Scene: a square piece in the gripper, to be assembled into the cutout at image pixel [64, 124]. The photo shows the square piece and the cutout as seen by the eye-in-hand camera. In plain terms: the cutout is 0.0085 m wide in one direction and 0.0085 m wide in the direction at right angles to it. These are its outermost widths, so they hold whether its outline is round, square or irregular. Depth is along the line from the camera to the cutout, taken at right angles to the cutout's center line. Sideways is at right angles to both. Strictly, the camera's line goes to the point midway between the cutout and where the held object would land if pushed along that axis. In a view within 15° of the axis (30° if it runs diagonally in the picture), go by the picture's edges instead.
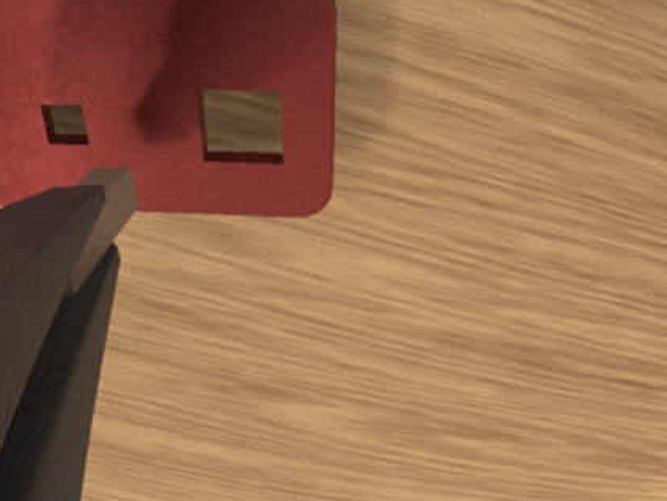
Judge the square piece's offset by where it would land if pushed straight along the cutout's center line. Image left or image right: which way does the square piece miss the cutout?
Image right
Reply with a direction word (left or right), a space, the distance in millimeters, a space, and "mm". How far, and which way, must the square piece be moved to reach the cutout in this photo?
left 13.6 mm
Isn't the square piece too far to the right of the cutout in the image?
Yes
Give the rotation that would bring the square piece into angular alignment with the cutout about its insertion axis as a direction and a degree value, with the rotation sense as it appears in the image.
clockwise 6 deg
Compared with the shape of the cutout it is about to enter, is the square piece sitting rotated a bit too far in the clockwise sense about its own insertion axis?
No
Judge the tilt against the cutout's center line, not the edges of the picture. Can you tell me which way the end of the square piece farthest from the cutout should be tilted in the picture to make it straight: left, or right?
Right
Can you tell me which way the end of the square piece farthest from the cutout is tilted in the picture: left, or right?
Left
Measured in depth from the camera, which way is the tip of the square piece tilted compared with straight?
Away from the camera
